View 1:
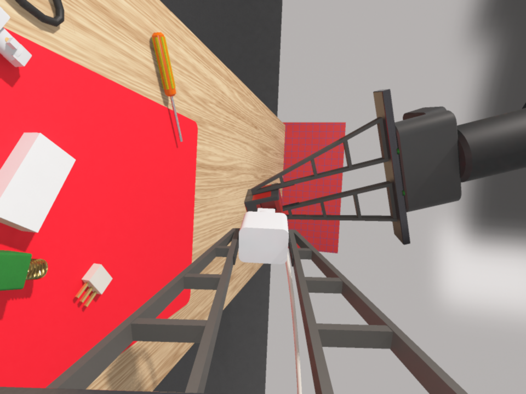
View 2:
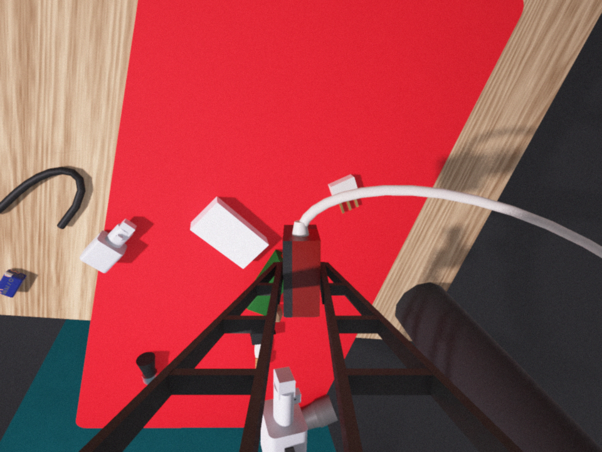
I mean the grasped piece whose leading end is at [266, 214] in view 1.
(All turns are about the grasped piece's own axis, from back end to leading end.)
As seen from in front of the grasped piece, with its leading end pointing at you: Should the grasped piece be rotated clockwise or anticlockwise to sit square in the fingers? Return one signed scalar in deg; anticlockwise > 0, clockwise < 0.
-1
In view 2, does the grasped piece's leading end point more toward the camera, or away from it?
Toward
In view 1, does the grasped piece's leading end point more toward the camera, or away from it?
Away
